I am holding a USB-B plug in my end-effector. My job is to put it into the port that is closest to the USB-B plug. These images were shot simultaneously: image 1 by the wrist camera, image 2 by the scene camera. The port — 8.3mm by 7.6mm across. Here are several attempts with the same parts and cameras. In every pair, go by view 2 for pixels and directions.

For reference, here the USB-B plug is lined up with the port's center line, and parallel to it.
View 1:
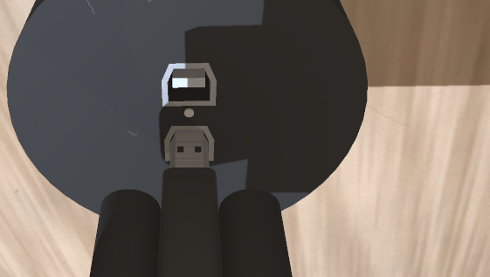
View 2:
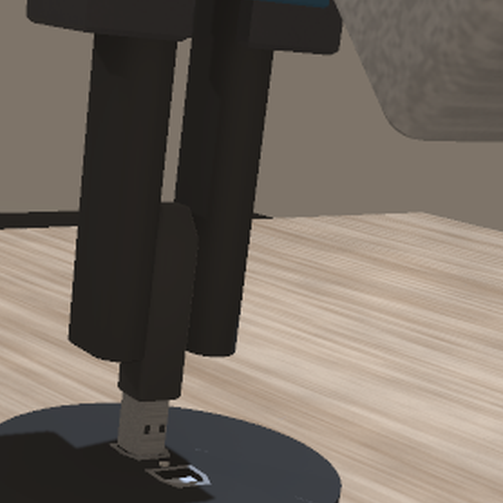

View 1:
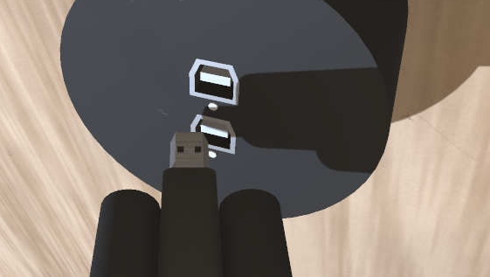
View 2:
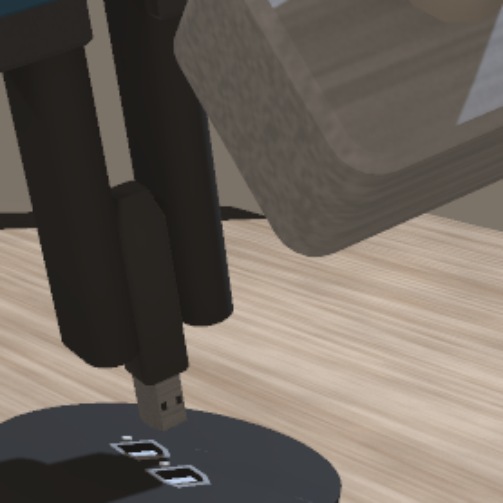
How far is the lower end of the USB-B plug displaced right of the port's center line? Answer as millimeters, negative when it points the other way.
4.1
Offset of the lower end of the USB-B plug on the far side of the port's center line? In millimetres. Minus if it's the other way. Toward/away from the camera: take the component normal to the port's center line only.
-1.0
